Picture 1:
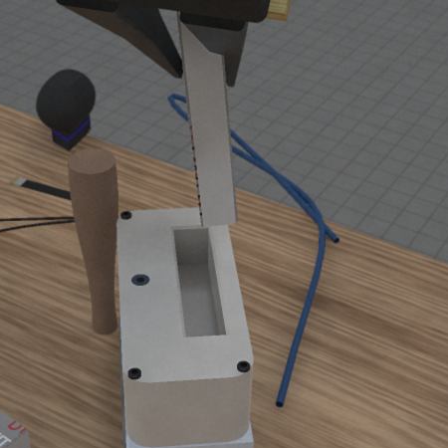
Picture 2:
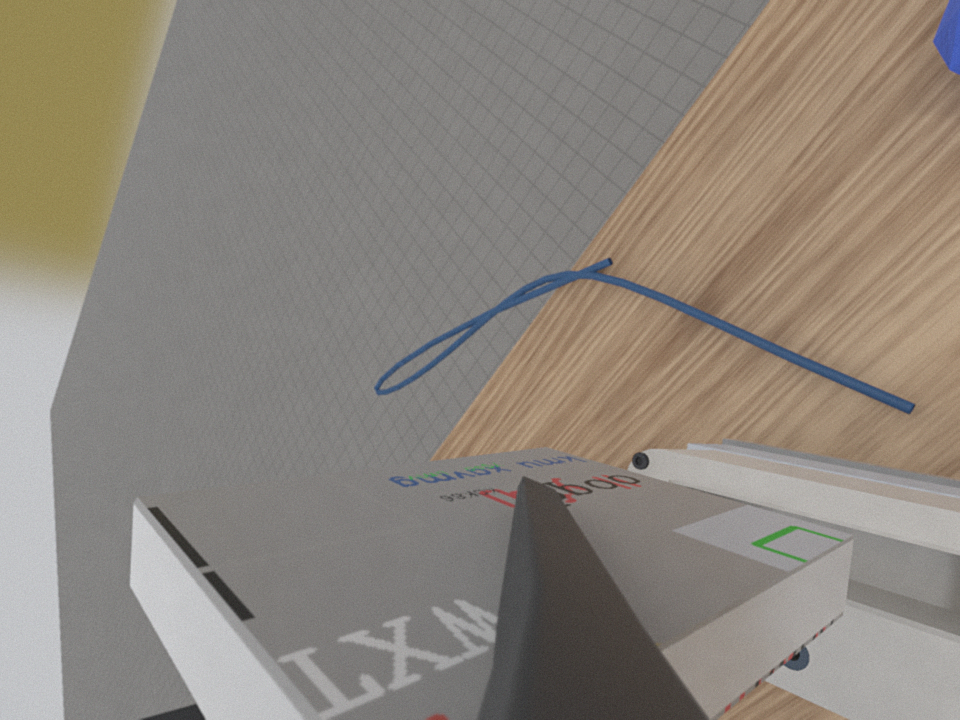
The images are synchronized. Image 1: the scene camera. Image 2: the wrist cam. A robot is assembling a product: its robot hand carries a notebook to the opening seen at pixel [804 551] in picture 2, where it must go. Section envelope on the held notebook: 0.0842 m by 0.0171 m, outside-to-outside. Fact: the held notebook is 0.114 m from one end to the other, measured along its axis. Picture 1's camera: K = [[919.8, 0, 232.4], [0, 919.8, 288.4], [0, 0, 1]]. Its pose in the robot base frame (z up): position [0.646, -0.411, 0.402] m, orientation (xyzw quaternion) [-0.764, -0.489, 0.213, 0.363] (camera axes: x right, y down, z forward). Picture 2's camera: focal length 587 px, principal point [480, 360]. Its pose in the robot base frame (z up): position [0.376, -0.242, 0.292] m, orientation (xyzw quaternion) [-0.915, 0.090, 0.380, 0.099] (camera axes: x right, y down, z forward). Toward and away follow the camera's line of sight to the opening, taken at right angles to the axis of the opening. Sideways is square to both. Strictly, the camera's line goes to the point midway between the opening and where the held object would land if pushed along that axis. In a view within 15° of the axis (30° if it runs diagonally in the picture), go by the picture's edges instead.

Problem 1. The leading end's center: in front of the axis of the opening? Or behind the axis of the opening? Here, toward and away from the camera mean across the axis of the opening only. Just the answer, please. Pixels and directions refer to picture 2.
Behind
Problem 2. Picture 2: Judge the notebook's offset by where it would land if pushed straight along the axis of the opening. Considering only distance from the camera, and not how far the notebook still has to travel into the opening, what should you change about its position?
Move it closer to the camera
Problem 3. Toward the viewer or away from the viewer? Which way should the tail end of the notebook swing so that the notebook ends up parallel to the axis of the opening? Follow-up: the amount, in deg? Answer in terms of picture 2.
Toward, 4°
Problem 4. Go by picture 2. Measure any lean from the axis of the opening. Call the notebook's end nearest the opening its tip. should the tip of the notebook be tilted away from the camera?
yes
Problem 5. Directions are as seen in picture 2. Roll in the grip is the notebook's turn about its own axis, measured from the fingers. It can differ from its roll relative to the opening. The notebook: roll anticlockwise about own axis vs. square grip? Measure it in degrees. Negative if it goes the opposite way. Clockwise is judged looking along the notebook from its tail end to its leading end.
+19
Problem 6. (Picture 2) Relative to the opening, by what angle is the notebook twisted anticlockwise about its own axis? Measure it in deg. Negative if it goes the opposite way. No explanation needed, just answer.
-1
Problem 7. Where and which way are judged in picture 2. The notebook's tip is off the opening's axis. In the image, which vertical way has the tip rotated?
Up
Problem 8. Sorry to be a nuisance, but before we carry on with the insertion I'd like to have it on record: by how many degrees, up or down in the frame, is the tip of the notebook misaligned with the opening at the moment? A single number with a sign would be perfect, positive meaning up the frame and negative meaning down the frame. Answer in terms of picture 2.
+4°
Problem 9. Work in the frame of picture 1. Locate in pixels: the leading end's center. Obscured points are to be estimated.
[212, 177]
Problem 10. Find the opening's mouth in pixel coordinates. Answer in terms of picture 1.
[198, 276]
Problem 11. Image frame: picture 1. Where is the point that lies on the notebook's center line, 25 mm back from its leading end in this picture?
[208, 133]
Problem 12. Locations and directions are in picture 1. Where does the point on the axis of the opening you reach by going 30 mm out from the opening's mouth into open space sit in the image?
[198, 229]
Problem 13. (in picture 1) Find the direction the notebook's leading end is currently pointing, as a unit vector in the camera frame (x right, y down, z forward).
[0.07, 0.77, 0.63]
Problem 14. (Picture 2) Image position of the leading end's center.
[666, 513]
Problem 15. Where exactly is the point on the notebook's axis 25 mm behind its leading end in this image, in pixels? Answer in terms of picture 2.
[608, 531]
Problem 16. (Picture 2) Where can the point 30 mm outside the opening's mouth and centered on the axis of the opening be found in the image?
[766, 564]
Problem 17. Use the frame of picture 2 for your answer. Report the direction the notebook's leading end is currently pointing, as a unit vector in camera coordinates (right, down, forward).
[0.74, 0.02, 0.67]
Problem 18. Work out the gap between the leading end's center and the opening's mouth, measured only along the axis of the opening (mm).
47.6 mm
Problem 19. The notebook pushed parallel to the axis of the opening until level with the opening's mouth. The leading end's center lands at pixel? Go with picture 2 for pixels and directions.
[740, 503]
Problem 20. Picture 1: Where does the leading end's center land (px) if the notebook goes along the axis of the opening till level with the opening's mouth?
[211, 252]
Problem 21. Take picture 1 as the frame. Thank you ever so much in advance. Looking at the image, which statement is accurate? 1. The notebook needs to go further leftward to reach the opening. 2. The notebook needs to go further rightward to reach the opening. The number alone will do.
1
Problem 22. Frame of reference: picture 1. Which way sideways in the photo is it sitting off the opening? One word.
right
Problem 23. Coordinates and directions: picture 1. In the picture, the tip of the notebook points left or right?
right
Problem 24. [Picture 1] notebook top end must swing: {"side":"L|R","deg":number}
{"side":"R","deg":6}
